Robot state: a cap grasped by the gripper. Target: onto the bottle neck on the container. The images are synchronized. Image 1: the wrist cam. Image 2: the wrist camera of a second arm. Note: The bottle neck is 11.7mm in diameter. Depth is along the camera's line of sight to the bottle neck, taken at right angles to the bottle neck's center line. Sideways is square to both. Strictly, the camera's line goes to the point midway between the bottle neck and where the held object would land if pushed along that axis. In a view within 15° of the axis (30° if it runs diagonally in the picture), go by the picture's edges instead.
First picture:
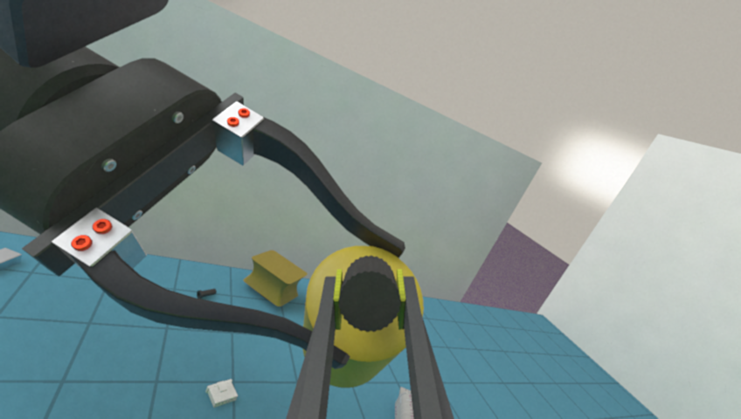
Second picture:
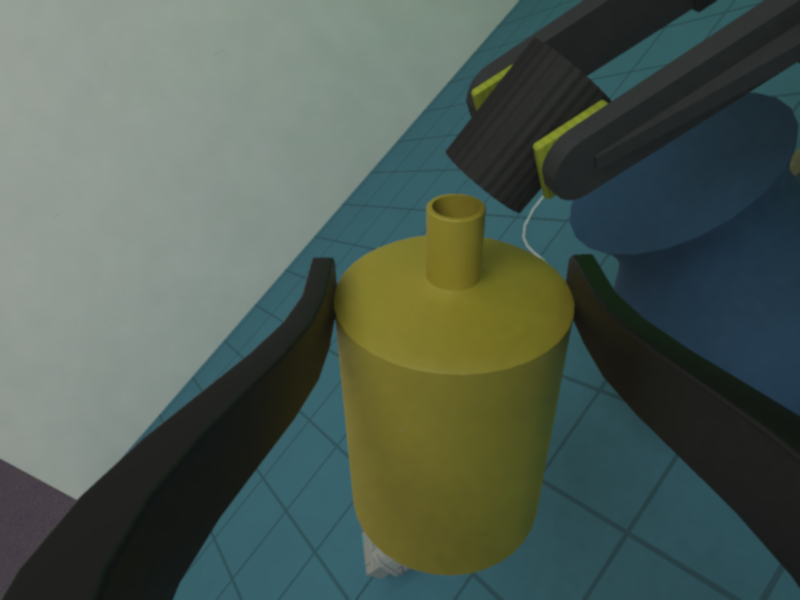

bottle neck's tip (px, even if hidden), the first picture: (375, 278)
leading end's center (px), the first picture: (369, 280)
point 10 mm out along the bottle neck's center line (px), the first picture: (381, 267)
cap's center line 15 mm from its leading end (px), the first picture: (369, 292)
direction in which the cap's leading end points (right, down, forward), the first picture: [0.00, -0.04, 1.00]
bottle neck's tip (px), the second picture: (456, 206)
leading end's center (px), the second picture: (483, 181)
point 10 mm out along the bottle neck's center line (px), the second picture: (458, 158)
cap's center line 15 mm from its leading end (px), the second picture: (536, 116)
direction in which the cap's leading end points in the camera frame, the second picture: [-0.60, 0.72, 0.33]
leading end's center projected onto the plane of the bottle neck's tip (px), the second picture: (481, 209)
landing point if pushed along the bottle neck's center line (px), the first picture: (366, 286)

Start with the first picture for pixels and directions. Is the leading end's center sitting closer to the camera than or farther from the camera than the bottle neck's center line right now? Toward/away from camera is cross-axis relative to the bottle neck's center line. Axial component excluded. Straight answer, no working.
closer

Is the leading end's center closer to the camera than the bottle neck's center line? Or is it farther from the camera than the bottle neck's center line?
closer

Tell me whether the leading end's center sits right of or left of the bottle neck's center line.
left

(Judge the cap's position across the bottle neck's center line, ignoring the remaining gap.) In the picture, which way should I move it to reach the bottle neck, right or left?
right

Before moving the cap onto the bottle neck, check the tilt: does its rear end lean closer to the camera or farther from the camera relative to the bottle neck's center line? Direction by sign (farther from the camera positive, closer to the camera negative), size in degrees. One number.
-39

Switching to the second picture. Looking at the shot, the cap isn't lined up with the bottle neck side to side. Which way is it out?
Right

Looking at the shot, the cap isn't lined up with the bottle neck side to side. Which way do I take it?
Left
